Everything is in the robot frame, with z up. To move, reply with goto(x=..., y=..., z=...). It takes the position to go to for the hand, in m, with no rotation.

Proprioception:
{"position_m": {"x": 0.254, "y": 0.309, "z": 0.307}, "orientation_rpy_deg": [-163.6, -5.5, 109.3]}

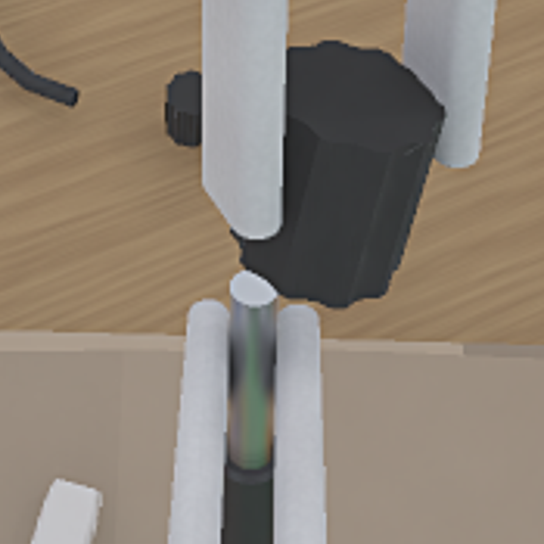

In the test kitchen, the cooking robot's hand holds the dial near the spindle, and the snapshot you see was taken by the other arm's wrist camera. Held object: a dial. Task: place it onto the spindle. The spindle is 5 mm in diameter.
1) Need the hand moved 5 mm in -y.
goto(x=0.254, y=0.304, z=0.307)

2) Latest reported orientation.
[-163.6, -5.5, 109.3]
